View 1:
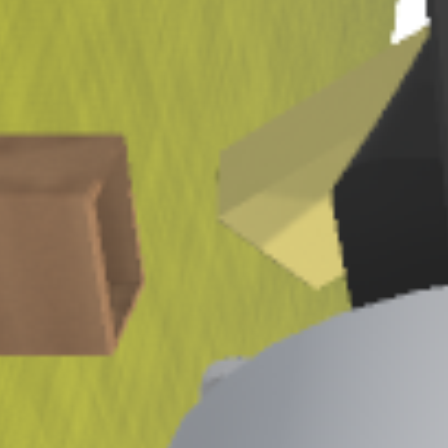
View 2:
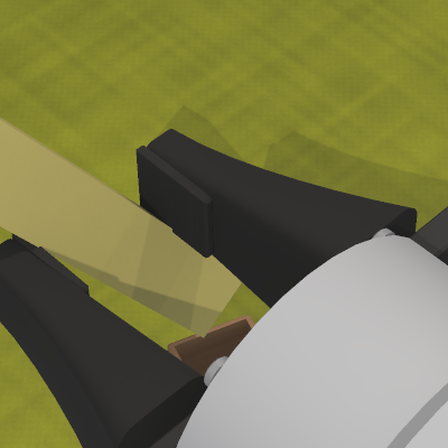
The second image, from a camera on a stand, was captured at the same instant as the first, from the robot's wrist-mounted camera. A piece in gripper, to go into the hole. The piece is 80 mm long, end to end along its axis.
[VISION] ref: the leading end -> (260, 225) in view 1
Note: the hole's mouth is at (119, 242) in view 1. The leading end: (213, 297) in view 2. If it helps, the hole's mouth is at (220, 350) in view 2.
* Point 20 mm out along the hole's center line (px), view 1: (329, 242)
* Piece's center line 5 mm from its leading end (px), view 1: (301, 201)
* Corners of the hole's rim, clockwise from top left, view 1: (123, 146), (142, 280), (115, 340), (94, 200)
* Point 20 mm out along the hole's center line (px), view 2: (219, 285)
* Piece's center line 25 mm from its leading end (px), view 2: (140, 254)
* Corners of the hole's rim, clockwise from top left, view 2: (173, 346), (245, 318), (267, 354), (194, 383)
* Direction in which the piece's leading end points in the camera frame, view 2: [0.46, 0.37, 0.81]
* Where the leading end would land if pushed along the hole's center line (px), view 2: (214, 338)
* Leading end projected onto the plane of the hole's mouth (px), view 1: (128, 225)

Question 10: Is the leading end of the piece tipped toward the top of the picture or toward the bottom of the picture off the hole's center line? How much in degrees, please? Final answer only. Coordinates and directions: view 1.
Down, 27.0 deg

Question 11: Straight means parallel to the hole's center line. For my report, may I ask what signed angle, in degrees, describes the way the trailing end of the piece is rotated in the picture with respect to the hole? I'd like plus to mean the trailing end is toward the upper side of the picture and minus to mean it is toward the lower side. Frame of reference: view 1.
+27.0°

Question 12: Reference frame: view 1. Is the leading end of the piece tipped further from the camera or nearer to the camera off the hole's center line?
Further

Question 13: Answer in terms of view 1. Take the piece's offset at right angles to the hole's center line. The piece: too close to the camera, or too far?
Too far

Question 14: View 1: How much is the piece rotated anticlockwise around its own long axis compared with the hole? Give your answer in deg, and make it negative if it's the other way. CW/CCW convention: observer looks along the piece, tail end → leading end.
19.0

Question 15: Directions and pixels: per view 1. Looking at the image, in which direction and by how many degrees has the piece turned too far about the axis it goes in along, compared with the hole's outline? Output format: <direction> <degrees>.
counterclockwise 19.0

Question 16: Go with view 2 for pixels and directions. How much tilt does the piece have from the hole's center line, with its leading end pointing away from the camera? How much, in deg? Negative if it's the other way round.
17.0

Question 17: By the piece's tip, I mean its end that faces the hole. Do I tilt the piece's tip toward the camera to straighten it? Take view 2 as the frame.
Yes.

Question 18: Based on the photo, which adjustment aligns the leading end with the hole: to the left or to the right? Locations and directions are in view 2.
Right

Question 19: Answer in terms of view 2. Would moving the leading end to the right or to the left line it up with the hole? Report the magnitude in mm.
Right, 1 mm
